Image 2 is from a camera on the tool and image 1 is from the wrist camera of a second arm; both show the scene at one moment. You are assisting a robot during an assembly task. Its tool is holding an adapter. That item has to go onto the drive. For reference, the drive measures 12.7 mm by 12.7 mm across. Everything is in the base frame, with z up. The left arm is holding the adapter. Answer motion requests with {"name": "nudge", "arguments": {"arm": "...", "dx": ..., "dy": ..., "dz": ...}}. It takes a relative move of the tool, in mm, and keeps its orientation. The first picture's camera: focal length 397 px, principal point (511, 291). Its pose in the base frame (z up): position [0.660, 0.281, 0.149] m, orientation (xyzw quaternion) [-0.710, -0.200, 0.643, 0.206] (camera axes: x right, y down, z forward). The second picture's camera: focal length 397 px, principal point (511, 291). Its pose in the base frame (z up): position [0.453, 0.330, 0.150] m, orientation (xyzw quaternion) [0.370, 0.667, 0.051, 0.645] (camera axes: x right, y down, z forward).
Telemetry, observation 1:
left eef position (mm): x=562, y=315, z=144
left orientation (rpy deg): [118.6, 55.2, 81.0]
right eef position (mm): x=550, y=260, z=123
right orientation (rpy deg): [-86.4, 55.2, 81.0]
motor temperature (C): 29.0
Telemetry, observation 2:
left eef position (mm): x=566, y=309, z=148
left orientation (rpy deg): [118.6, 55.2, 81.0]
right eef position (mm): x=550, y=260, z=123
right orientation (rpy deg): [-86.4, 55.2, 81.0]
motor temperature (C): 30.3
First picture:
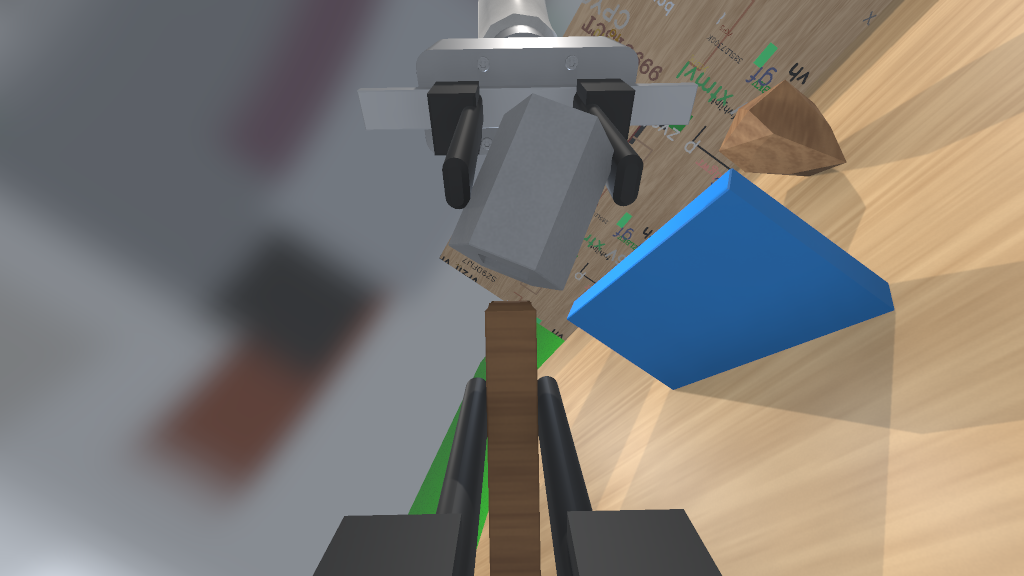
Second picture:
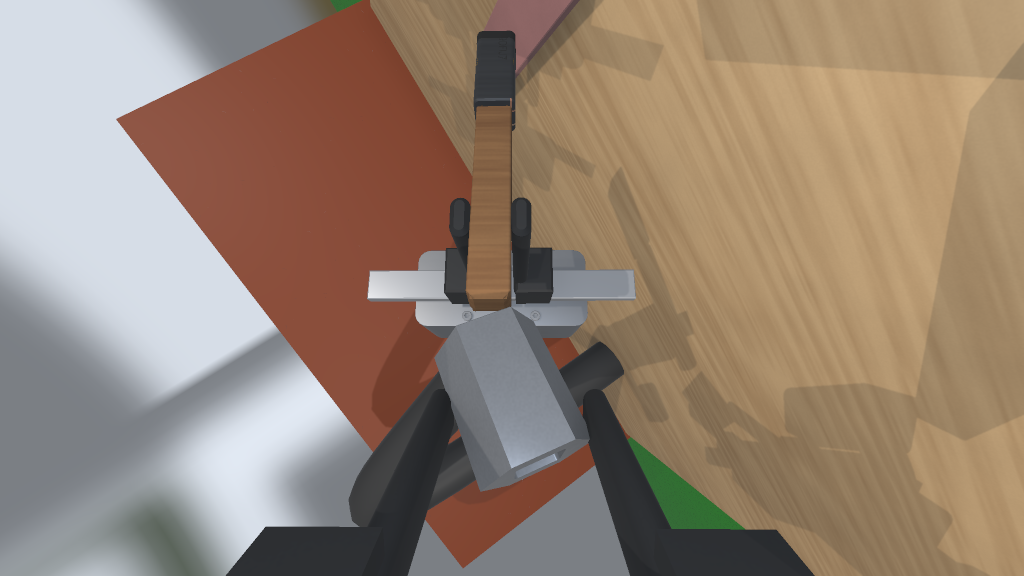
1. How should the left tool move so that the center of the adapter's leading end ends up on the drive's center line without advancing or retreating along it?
{"name": "nudge", "arguments": {"arm": "left", "dx": -4, "dy": 1, "dz": -1}}
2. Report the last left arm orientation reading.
[118.6, 55.2, 81.0]
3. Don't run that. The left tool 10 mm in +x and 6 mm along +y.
{"name": "nudge", "arguments": {"arm": "left", "dx": 10, "dy": 6, "dz": 0}}
